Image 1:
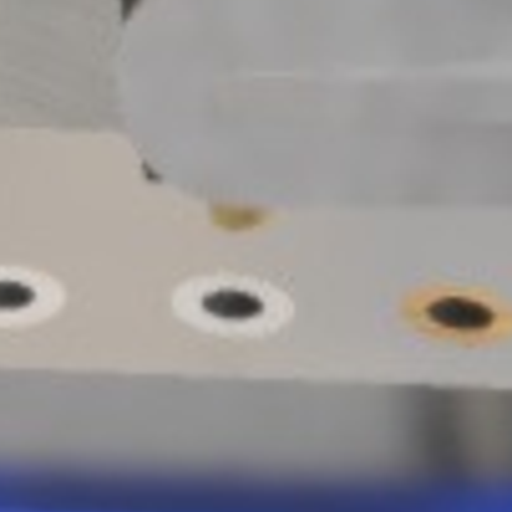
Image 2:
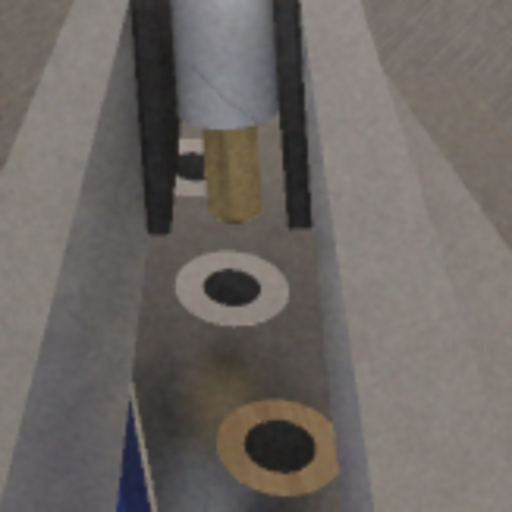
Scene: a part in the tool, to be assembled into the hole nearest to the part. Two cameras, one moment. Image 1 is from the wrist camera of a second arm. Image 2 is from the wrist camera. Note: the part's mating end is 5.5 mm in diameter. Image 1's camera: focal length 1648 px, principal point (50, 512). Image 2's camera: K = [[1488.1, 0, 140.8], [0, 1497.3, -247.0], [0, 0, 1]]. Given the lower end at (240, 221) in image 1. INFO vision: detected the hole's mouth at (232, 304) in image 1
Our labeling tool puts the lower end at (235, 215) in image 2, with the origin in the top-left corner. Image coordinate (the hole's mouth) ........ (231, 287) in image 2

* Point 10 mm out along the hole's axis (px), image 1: (242, 206)
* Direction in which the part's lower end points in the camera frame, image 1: [0.16, 0.76, 0.63]
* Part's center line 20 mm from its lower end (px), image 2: (222, 20)
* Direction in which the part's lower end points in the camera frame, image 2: [0.07, 0.99, 0.14]
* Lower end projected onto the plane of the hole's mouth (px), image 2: (232, 287)
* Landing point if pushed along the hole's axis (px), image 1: (231, 304)

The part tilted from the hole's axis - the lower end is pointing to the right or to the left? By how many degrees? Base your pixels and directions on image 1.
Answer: Right, 10°
